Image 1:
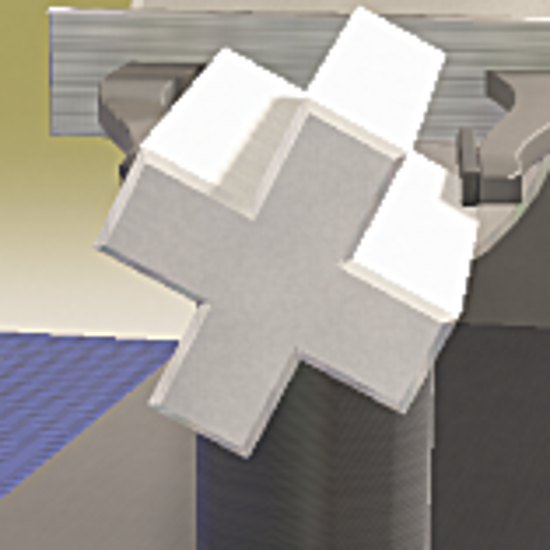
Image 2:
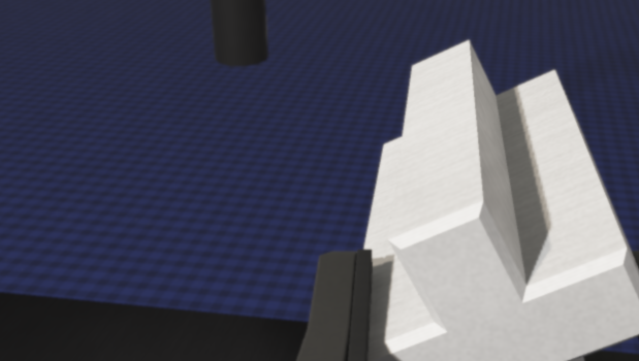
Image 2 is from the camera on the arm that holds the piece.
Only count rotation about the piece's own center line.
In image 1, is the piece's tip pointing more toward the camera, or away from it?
toward

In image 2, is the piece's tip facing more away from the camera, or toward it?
away

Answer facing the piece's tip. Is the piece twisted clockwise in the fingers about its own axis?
yes
